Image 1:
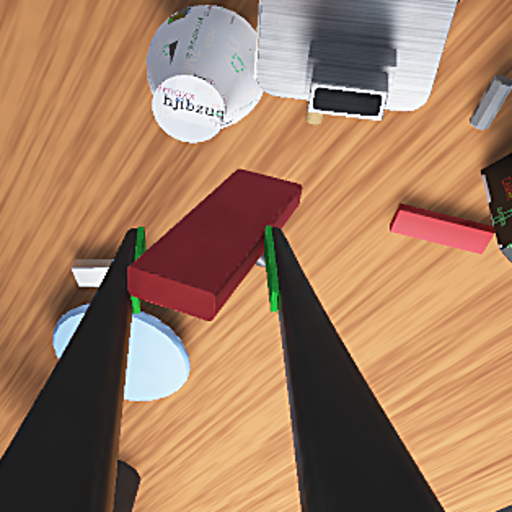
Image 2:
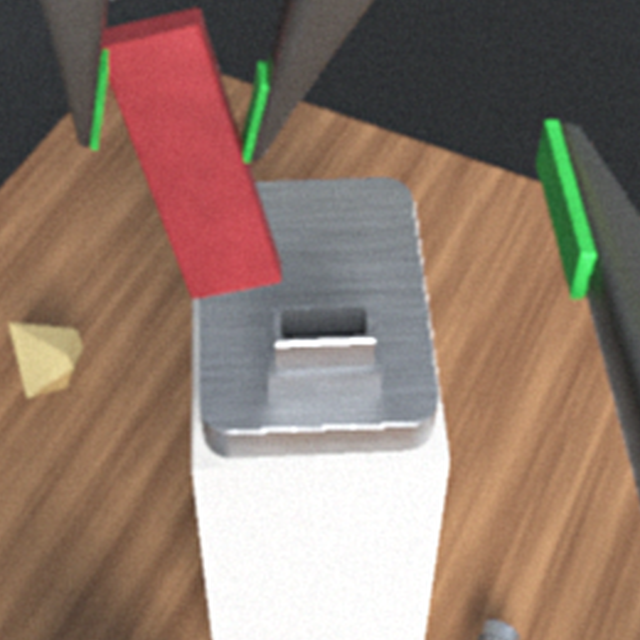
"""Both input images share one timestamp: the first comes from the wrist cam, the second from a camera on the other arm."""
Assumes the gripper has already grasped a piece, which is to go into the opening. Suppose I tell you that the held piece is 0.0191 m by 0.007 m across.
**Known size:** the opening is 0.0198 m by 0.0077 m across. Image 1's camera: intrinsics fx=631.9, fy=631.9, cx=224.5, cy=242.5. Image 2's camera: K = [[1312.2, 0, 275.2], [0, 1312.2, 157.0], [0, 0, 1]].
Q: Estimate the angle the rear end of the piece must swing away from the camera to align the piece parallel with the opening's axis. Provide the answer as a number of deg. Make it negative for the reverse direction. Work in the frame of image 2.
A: -16
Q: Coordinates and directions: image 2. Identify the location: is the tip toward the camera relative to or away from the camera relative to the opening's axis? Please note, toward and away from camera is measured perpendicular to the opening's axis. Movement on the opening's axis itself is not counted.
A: Toward
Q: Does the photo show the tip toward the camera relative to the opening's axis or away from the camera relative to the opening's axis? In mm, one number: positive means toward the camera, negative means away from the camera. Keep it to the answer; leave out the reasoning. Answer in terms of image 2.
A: 10.0
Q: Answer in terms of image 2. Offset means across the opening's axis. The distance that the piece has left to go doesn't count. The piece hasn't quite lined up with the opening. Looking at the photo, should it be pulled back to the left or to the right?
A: It should be pulled back to the right.
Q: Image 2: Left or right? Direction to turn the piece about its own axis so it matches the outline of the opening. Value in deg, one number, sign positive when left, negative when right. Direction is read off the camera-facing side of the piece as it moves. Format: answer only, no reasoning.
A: 0
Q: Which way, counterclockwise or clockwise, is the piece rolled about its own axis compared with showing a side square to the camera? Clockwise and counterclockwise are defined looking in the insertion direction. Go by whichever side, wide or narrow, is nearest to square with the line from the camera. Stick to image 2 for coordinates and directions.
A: Clockwise
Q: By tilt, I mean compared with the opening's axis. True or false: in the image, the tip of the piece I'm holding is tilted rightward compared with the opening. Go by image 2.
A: True
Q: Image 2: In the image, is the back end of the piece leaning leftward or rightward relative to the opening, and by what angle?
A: Leftward, 13°
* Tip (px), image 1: (267, 187)
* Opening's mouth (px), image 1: (347, 102)
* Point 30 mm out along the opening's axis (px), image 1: (342, 163)
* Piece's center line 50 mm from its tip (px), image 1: (190, 270)
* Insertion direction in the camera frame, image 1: [0.17, -0.69, 0.70]
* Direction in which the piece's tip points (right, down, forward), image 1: [0.37, -0.42, 0.83]
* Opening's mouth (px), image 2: (323, 323)
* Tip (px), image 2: (236, 281)
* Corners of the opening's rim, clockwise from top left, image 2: (279, 310), (366, 307), (368, 336), (281, 339)
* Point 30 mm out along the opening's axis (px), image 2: (325, 245)
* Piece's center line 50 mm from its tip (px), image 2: (164, 74)
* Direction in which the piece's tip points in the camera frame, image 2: [0.25, 0.80, 0.54]
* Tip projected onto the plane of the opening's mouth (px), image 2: (242, 363)
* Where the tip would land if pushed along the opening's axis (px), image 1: (280, 121)
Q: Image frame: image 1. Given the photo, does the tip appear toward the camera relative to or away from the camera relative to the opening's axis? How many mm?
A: Away, 9.4 mm
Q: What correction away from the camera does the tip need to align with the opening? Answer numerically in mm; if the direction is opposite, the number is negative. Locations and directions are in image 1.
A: -9.4
